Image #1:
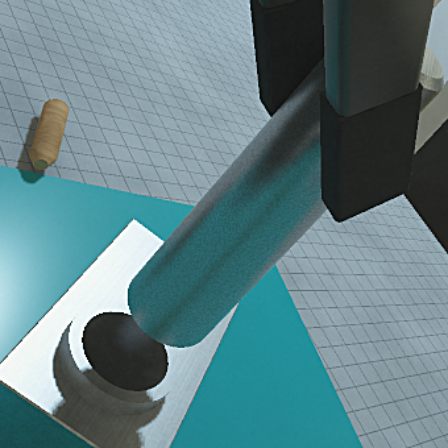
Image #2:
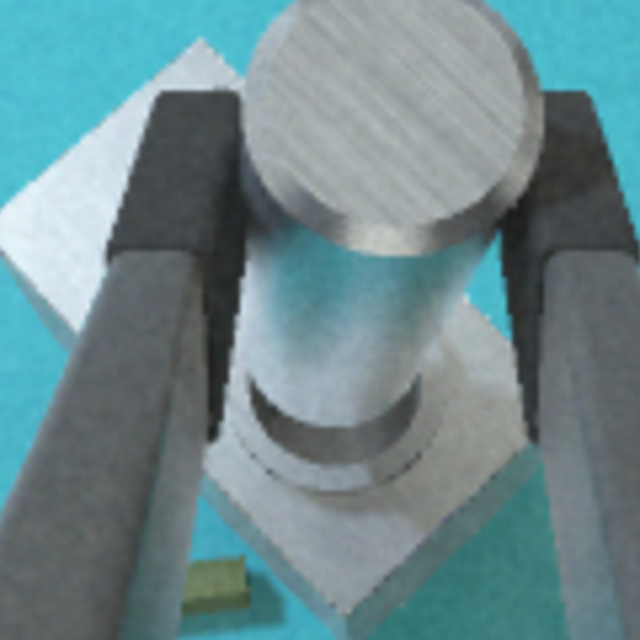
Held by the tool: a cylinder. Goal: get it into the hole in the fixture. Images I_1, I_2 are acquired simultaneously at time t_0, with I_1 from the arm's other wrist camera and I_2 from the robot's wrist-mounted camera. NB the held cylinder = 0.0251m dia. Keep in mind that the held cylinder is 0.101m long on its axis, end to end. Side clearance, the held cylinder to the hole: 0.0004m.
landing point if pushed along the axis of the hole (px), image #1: (132, 349)
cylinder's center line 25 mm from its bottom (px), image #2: (343, 301)
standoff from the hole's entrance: 16.4 mm

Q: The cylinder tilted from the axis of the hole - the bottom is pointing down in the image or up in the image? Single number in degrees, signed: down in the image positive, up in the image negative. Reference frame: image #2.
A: -4

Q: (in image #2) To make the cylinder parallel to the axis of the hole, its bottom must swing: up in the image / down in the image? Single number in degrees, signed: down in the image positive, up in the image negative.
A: 4
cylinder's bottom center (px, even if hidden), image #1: (166, 310)
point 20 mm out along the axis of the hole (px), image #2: (332, 346)

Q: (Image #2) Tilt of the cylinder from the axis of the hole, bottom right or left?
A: left

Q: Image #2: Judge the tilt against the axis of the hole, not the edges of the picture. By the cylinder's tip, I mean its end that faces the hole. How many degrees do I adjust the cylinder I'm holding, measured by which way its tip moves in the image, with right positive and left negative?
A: 4°
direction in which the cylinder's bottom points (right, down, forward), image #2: [-0.07, 0.26, 0.96]

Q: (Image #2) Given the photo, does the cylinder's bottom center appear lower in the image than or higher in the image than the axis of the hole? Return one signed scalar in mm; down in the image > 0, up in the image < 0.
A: -1.8

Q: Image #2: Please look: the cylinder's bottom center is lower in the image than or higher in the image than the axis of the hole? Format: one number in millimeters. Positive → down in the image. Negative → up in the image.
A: -1.8

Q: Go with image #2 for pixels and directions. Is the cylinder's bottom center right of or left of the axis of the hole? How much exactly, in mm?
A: 0.0 mm
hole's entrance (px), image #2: (335, 381)
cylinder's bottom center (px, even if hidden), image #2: (333, 340)
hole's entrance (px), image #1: (126, 349)
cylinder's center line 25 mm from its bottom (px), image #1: (218, 253)
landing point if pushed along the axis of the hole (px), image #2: (335, 369)
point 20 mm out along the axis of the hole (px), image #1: (168, 301)
